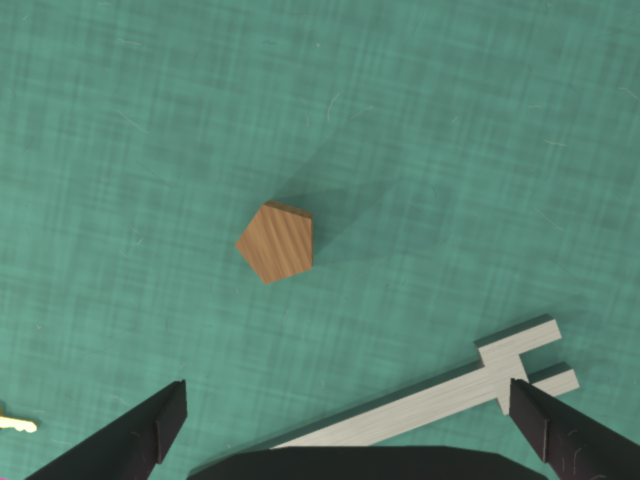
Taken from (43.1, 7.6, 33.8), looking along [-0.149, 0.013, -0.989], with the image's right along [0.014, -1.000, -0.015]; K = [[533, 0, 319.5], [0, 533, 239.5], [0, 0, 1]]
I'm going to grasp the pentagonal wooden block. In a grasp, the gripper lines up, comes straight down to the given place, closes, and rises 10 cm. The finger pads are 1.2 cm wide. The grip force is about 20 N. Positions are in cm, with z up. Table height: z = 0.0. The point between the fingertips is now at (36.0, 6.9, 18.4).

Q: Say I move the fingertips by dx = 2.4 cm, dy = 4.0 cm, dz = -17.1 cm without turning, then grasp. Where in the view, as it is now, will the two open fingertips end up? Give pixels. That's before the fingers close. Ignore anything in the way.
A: (194, 236) and (353, 235)

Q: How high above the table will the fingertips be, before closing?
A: 1.3 cm

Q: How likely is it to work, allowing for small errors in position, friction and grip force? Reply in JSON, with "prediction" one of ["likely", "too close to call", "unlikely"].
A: {"prediction": "likely"}
